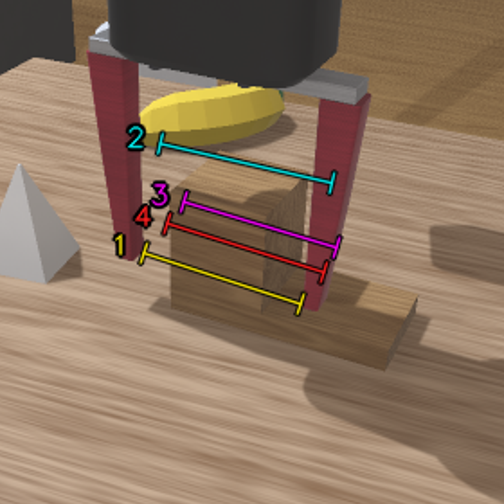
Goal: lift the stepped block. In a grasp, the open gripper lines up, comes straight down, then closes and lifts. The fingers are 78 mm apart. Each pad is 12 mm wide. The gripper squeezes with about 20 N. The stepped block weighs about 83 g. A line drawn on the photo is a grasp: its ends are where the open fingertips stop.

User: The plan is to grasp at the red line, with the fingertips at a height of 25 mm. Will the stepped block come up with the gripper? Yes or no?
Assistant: Yes
